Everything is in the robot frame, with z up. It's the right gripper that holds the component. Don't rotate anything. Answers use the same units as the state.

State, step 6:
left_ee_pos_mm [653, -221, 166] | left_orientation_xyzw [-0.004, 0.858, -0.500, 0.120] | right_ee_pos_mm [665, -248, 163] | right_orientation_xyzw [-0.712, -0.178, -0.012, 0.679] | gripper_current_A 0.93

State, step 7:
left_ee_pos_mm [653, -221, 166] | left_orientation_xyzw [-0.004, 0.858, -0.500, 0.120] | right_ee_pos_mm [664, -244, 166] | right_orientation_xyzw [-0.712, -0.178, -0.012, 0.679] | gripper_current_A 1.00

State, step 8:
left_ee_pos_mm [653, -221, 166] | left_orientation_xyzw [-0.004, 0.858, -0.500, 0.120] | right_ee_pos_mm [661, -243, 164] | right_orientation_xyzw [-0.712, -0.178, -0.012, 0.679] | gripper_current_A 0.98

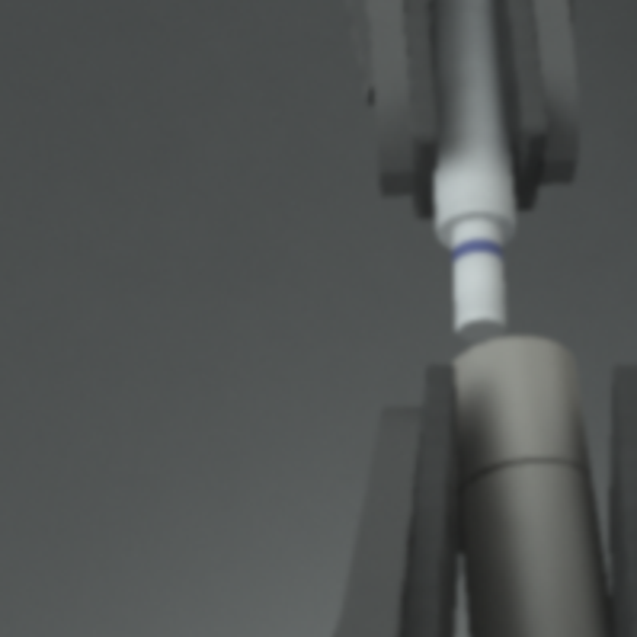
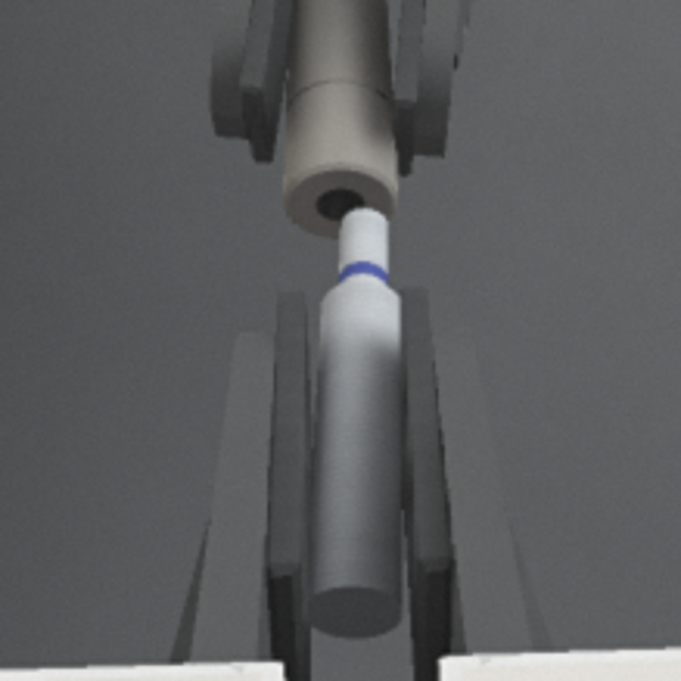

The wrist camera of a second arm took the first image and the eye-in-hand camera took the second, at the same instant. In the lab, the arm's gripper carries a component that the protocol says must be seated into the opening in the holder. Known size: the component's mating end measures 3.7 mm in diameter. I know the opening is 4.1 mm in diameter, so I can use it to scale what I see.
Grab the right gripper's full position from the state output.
[661, -243, 164]

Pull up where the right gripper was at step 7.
[664, -244, 166]

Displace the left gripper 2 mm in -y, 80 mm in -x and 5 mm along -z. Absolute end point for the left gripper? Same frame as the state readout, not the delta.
[573, -223, 161]
